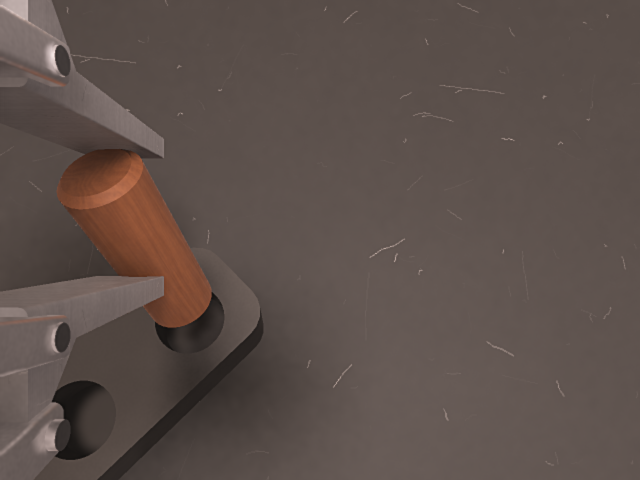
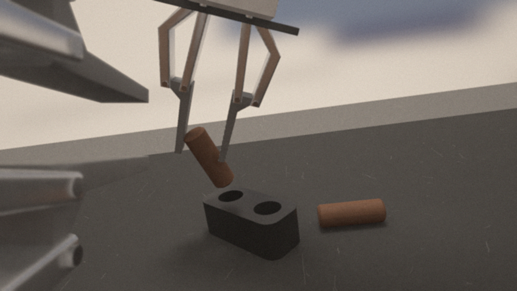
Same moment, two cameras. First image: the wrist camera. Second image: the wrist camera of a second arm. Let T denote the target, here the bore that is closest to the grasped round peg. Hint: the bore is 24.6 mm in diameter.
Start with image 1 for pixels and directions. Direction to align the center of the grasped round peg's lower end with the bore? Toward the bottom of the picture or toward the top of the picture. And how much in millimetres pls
down, 2.5 mm
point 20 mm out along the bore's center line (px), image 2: (227, 176)
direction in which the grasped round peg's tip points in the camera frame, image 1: [0.13, 0.63, 0.77]
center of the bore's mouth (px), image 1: (189, 318)
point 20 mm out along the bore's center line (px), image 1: (178, 306)
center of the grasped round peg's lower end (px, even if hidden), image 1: (182, 302)
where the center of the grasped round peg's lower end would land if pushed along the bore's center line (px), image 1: (190, 312)
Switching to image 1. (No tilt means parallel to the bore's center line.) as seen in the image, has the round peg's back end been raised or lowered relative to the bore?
it's been raised.
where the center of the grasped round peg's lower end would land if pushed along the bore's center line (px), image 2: (228, 196)
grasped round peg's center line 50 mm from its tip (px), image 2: (198, 140)
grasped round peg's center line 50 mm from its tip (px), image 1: (113, 197)
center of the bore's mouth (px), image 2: (230, 195)
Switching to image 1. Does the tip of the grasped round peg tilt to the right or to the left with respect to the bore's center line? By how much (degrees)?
right, 11°
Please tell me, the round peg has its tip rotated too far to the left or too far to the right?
Too far to the right.
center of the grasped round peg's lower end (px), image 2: (225, 181)
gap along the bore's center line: 15.2 mm
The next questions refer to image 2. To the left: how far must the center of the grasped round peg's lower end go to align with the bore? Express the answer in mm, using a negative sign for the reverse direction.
-2.4
